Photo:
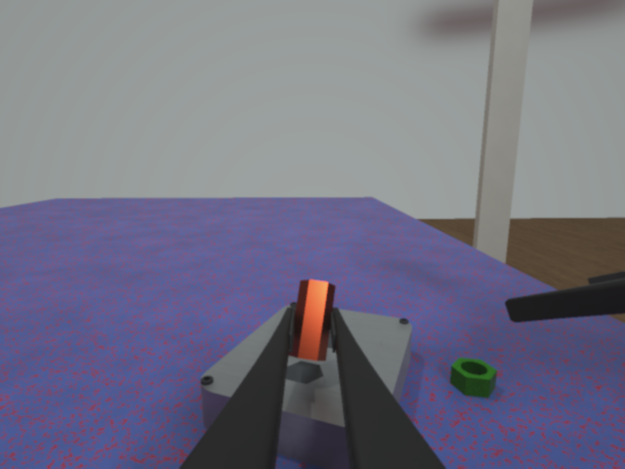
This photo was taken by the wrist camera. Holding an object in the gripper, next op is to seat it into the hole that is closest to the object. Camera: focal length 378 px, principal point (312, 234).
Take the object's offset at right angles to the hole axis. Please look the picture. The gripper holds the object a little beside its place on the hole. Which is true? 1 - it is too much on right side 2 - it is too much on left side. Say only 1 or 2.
1

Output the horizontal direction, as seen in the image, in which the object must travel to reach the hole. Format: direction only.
left

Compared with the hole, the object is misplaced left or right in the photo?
Right

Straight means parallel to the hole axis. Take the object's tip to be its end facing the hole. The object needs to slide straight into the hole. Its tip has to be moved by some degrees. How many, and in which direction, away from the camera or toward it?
26 degrees, away from the camera.

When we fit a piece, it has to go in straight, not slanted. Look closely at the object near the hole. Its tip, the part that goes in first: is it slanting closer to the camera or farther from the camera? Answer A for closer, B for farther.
A

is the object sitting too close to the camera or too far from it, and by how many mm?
too close to the camera, 4.0 mm

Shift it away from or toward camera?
Away

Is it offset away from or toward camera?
Toward

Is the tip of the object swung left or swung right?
It's swung left.
